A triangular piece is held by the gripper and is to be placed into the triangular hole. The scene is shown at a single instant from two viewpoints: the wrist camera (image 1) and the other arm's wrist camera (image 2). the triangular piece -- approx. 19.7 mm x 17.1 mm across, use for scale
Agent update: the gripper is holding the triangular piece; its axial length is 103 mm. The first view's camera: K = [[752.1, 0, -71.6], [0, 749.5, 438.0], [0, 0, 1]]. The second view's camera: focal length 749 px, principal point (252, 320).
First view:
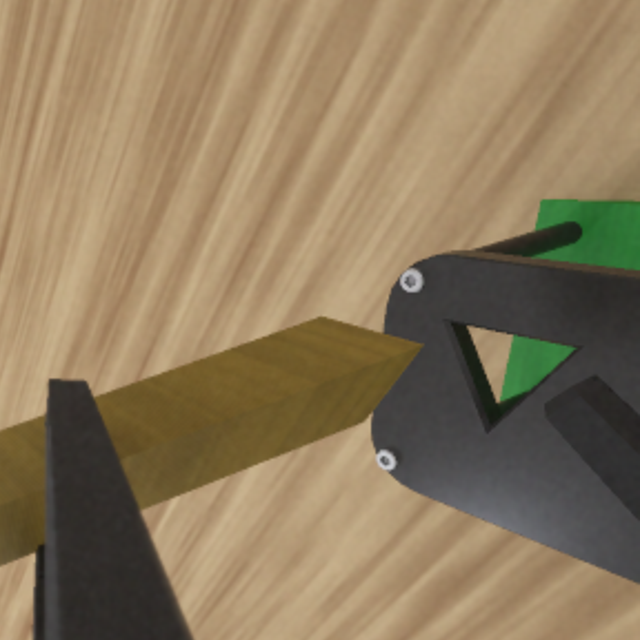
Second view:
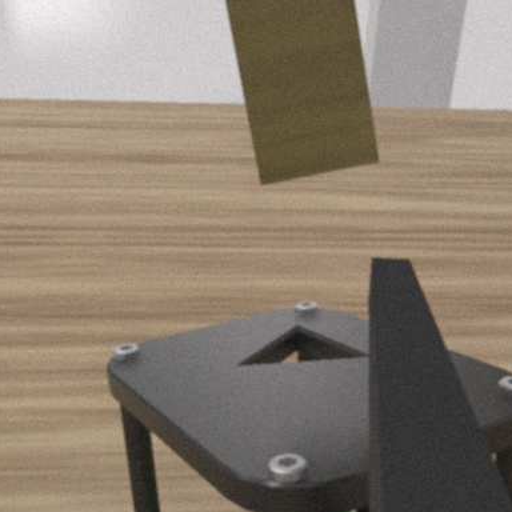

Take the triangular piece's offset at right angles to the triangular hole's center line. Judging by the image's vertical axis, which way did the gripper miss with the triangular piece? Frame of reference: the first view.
Up
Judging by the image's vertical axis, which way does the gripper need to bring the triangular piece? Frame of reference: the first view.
Down
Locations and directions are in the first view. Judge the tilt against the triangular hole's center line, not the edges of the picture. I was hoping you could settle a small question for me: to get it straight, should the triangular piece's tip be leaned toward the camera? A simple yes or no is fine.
No
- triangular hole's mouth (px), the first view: (500, 367)
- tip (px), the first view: (367, 361)
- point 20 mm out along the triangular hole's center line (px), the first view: (422, 396)
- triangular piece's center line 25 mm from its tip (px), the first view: (240, 409)
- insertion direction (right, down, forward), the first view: [0.90, -0.28, 0.33]
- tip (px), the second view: (317, 171)
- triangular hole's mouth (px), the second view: (301, 348)
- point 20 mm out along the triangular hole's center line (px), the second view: (295, 234)
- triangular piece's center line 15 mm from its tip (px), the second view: (301, 81)
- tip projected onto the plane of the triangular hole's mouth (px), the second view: (324, 332)
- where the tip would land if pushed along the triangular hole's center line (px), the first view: (484, 321)
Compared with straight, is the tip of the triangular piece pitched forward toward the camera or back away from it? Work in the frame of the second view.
The tip is pitched forward toward the camera.
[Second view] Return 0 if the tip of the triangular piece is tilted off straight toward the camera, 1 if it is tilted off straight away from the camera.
0
